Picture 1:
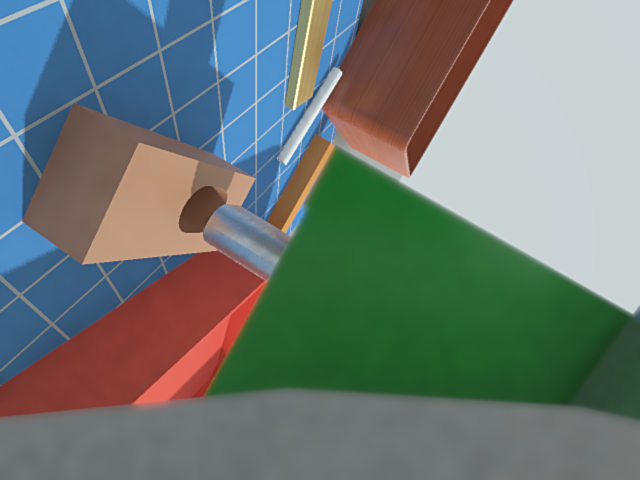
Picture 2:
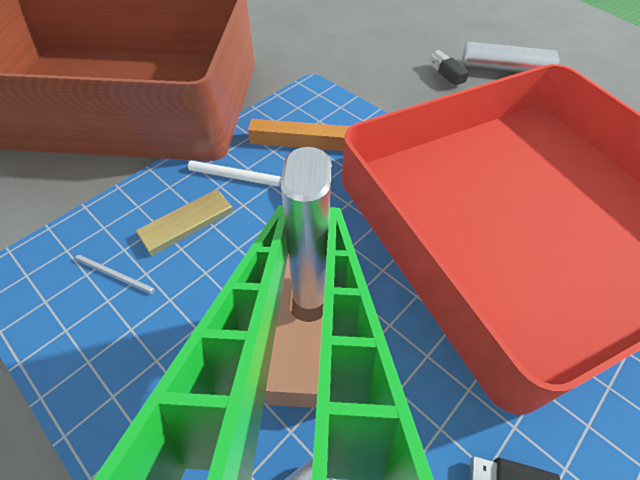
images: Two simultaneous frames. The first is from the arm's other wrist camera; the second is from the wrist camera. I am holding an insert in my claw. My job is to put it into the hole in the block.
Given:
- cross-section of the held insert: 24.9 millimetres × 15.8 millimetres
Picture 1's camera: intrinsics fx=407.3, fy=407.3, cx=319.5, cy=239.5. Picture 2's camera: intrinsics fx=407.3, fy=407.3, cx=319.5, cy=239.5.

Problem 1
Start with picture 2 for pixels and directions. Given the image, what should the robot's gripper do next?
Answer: It's lined up and straight, so slide it straight in.
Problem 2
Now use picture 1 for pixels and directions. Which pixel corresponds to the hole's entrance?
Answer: [204, 210]
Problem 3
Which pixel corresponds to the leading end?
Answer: [221, 222]
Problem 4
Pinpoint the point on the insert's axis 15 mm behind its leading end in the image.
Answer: [254, 242]
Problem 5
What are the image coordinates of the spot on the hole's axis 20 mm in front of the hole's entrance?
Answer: [248, 237]
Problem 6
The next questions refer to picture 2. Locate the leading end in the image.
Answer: [310, 286]
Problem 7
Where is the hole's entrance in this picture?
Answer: [309, 295]
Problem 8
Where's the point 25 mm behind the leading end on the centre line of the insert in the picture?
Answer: [309, 257]
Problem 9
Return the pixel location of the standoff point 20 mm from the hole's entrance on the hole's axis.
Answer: [308, 274]
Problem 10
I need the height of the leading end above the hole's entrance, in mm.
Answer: 7.9
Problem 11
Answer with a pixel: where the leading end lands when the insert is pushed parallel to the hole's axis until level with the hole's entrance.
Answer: [310, 294]
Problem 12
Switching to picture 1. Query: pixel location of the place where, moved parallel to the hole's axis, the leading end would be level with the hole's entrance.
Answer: [204, 211]
